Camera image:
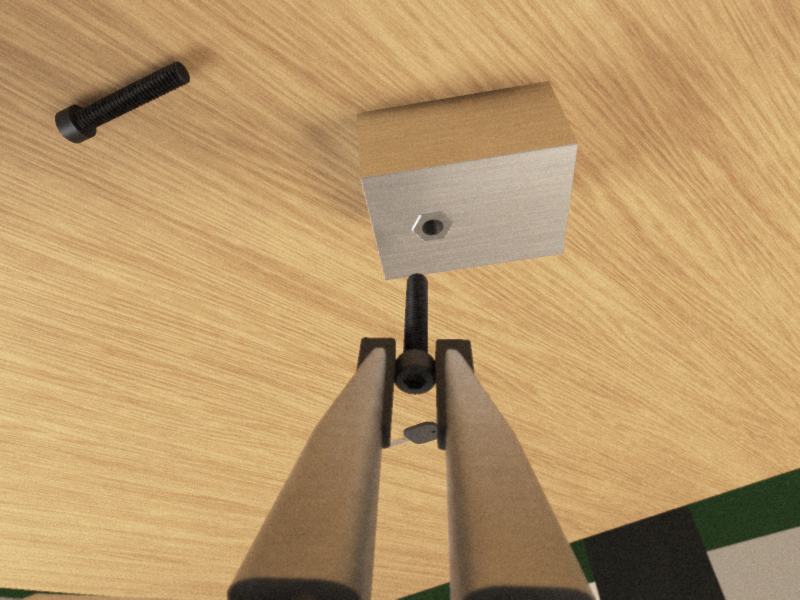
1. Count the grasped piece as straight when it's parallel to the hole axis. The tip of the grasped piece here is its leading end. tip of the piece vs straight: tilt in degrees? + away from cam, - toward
+16°

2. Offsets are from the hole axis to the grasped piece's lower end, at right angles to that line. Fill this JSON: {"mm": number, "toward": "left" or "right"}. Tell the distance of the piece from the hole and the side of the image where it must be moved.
{"mm": 8.7, "toward": "right"}

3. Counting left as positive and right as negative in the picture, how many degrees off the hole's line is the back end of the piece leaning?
4°

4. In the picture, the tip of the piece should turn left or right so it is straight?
left

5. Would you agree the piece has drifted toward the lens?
No

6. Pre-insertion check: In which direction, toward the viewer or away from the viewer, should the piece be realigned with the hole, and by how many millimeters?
Toward the viewer, 6.3 mm
